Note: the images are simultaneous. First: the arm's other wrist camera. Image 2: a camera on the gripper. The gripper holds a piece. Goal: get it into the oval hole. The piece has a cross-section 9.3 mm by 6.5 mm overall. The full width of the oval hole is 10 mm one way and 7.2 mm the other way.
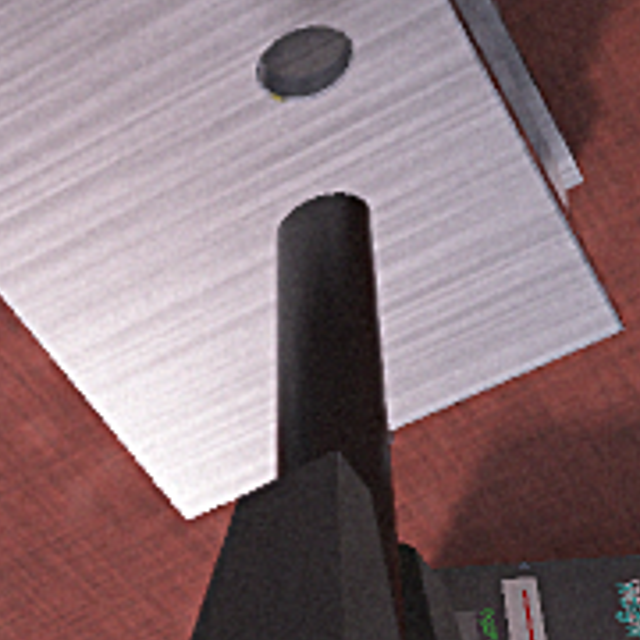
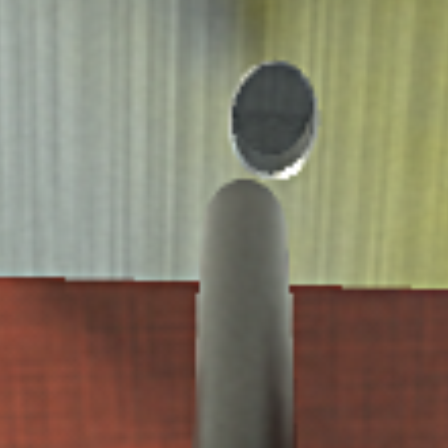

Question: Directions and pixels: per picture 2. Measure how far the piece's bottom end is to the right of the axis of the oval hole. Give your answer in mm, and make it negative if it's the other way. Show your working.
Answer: Tip at (244, 237), oval hole at (273, 120)
Gap along the axis ≈ 27.0 mm
Pushed straight in, it lands at (240, 119)
Its miss has a component of 32.4 px to the left
Scale that way ≈ 11.56 px/mm
Offset = 32.4 / 11.56 = 2.8 mm
Final answer: -2.8

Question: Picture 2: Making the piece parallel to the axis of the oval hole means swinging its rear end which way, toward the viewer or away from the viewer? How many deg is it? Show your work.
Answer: If it were straight, the piece would be seen about 22° from end-on
It's seen about 22° from end-on
Its rear end leans 22 - 22 = 0°
Final answer: 0°

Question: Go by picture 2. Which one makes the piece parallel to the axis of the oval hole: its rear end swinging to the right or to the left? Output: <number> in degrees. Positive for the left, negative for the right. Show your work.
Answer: Tip at (244, 237)
30 mm back along its center line: (244, 415)
If it were straight, that would be at (249, 417)
The difference has a component of 5.4 px to the left
At about 15.84 px/mm, that's 5.4 / 15.84 = 0.3 mm
Its rear end leans asin(0.3 / 30) = 1° that way, so its tip points to the right
Final answer: -1
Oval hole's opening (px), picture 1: (305, 64)
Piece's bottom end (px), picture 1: (323, 227)
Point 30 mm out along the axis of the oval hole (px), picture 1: (308, 222)
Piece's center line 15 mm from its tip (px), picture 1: (327, 326)
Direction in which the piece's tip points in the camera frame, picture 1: [-0.01, -0.66, 0.75]
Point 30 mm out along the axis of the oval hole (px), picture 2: (282, 254)
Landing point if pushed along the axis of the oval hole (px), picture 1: (318, 86)

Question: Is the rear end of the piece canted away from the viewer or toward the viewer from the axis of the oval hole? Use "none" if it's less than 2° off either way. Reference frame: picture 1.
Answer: none
